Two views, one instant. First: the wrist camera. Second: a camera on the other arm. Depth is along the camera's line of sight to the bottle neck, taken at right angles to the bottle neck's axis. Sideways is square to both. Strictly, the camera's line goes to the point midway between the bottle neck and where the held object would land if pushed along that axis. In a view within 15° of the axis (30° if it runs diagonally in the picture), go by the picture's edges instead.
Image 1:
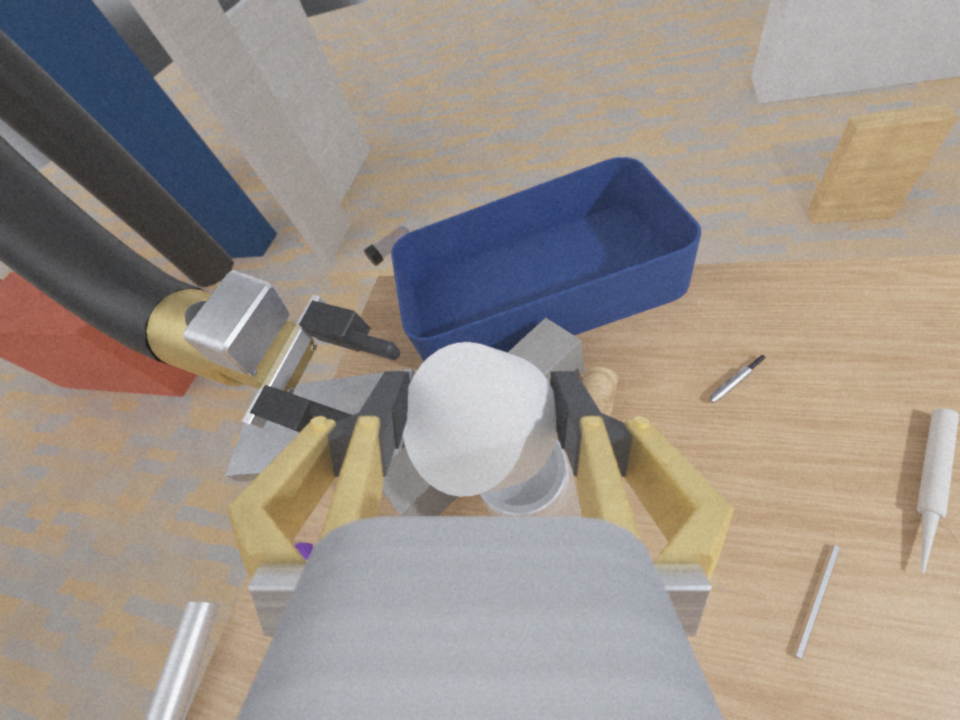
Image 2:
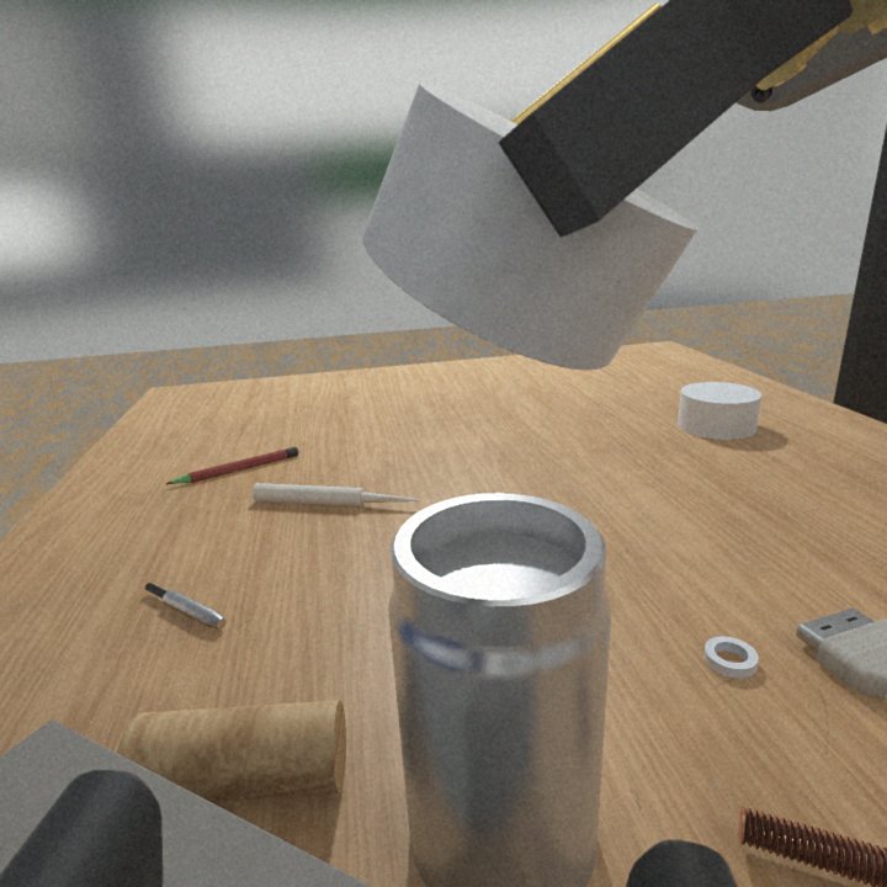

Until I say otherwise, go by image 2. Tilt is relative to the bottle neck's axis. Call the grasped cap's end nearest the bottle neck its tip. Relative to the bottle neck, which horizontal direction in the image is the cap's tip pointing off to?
Left
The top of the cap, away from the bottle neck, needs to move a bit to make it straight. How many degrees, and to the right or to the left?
28° to the left
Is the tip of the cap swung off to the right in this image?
No.
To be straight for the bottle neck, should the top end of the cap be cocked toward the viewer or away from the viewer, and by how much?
Away from the viewer, 10°
